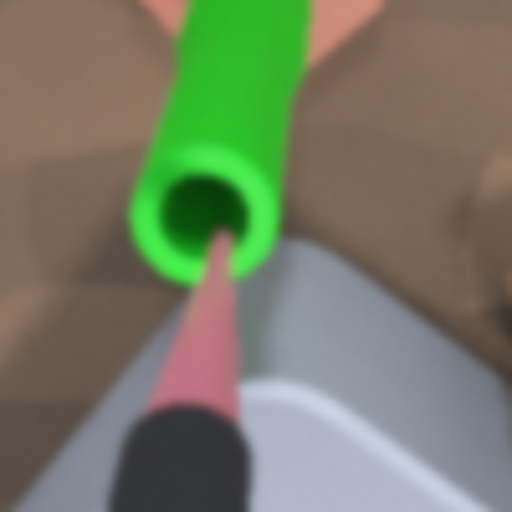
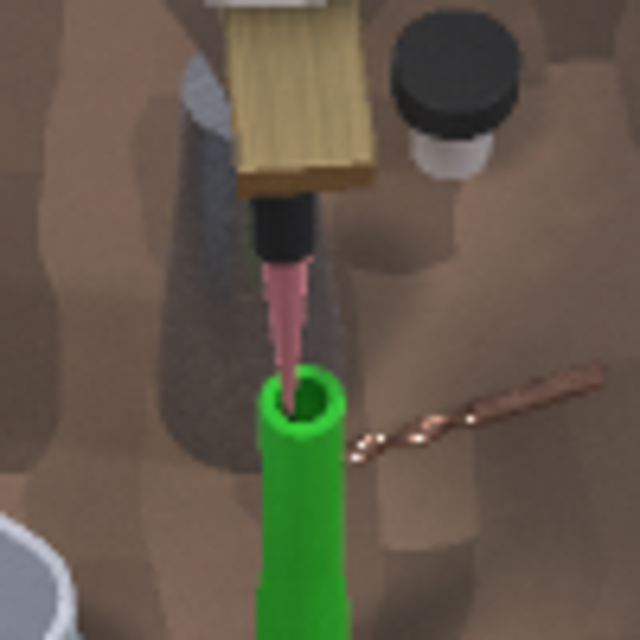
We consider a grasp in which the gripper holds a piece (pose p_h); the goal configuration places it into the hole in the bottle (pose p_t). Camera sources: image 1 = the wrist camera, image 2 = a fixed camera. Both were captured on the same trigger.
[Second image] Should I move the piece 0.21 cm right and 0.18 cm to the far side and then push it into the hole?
Yes. It's already straight, so go ahead.
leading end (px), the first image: (223, 240)
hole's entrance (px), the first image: (204, 217)
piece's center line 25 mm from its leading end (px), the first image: (207, 338)
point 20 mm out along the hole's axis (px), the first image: (188, 288)
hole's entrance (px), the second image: (302, 399)
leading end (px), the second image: (288, 409)
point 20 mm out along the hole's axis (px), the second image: (302, 333)
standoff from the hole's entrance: 0.02 cm
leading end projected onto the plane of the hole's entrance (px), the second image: (288, 409)
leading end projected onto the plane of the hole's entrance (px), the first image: (223, 240)

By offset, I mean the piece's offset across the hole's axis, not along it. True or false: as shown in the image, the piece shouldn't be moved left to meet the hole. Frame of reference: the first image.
False

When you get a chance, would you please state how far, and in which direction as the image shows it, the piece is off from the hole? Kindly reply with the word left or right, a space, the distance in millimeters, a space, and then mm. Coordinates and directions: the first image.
right 2.2 mm
